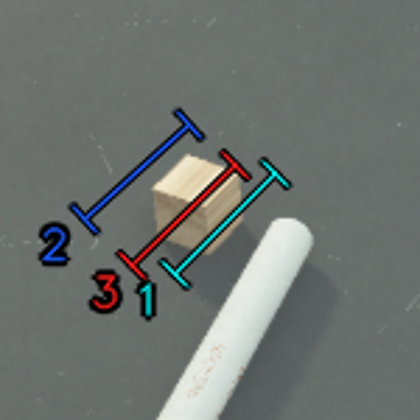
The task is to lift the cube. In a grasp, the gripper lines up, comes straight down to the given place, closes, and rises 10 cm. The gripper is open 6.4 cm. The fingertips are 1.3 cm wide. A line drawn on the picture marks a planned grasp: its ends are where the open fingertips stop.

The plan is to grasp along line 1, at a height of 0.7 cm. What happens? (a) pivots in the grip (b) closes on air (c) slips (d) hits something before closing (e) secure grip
e
